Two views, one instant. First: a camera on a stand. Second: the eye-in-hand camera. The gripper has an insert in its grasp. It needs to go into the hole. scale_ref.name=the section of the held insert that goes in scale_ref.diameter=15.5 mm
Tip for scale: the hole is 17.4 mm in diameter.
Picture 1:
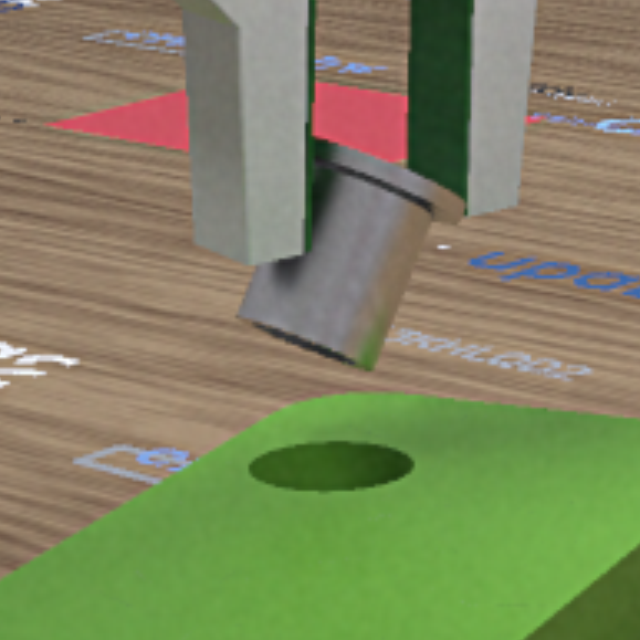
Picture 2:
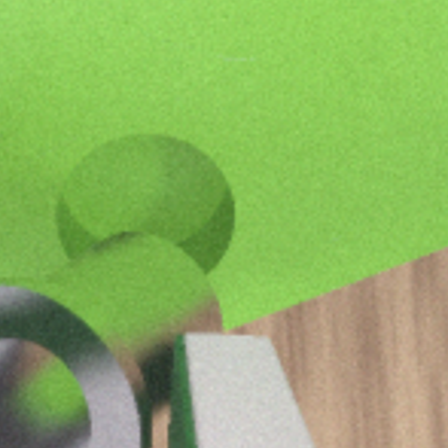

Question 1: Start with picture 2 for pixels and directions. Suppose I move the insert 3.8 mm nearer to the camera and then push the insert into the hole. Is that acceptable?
Not yet. Swing the insert's rear end 30 deg to the right and 3 deg further from the camera, pivoting on its leading end. Then make that move, and slide it straight in.
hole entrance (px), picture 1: (331, 466)
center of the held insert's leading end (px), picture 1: (304, 344)
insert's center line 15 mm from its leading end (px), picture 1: (357, 211)
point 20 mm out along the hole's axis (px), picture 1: (325, 280)
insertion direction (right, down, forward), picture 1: [0.03, 0.98, 0.22]
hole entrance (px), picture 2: (146, 217)
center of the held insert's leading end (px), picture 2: (146, 312)
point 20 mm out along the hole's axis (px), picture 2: (151, 314)
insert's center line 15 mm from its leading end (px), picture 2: (58, 383)
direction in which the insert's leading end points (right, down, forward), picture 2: [0.48, -0.20, 0.85]
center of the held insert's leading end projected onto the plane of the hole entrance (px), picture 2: (144, 253)
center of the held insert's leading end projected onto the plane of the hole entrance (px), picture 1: (308, 458)
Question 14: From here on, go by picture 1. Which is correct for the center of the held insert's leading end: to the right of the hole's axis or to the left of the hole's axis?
left
